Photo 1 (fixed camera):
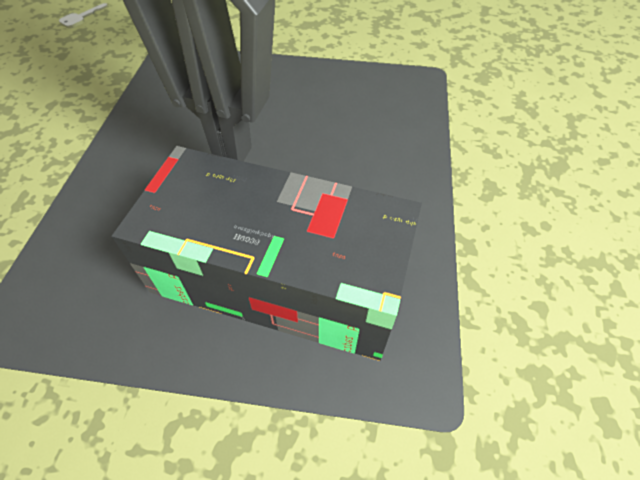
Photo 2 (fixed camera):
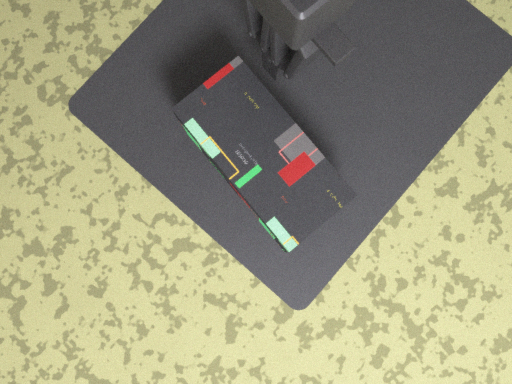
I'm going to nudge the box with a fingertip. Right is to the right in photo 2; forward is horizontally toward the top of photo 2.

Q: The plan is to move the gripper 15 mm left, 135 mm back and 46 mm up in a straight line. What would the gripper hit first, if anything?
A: The box
